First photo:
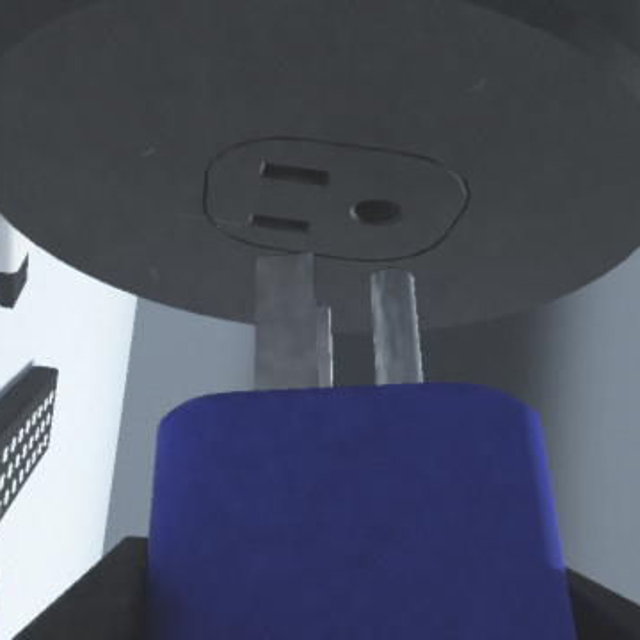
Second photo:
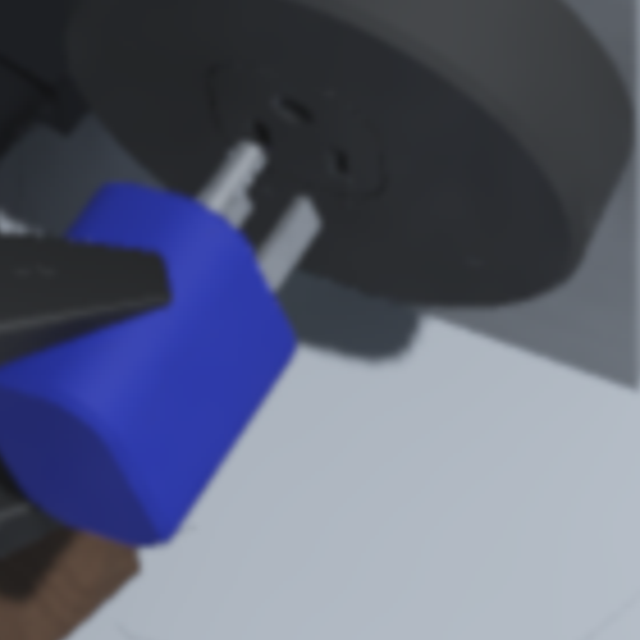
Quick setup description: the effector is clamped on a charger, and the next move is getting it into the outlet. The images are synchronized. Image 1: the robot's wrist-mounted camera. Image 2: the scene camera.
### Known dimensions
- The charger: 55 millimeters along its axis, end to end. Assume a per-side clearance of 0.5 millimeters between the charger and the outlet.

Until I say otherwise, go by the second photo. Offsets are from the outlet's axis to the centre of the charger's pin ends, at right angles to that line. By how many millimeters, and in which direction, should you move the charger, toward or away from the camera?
1.4 mm away from the camera
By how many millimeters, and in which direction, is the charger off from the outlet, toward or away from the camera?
1.4 mm toward the camera
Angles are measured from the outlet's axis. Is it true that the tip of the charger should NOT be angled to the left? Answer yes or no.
no
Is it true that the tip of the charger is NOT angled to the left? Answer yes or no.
yes
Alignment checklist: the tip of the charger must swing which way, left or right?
left
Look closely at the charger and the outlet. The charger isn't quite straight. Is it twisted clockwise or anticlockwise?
anticlockwise
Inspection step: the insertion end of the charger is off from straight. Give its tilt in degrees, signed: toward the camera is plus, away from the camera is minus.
-2.3°
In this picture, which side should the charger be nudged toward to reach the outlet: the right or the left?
It should be nudged toward the right.
